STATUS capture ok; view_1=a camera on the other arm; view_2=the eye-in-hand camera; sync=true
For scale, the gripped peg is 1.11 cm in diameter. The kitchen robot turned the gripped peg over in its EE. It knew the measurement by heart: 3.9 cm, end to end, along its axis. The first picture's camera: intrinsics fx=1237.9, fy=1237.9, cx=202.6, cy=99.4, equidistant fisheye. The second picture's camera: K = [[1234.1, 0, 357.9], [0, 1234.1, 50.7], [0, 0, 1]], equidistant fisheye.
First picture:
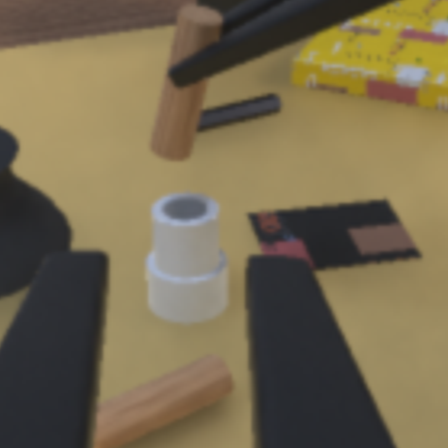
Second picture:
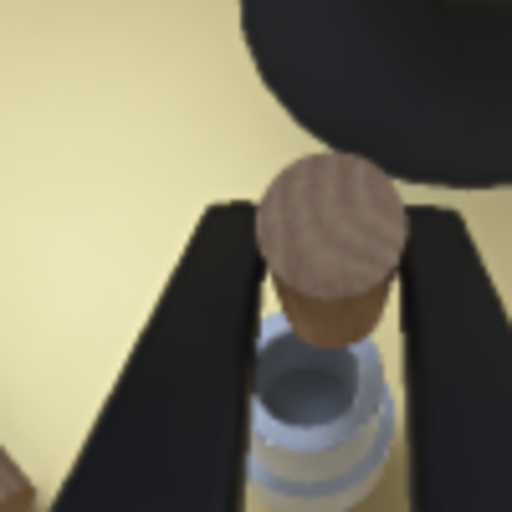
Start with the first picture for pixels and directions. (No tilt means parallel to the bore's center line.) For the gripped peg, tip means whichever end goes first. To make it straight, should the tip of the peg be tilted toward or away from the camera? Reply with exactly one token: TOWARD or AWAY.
TOWARD
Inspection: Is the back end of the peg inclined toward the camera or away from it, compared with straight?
The back end is inclined 2.6° toward the camera.
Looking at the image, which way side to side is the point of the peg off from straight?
Left
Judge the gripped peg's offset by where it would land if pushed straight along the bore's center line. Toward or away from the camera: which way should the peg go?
Toward the camera
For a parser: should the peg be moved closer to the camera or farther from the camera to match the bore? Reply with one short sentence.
It should be moved closer to the camera.
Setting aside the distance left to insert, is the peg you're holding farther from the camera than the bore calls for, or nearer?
Farther
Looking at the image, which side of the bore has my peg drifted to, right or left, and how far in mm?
Left, 3.6 mm
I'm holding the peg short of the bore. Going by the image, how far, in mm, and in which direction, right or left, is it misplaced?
3.6 mm, left
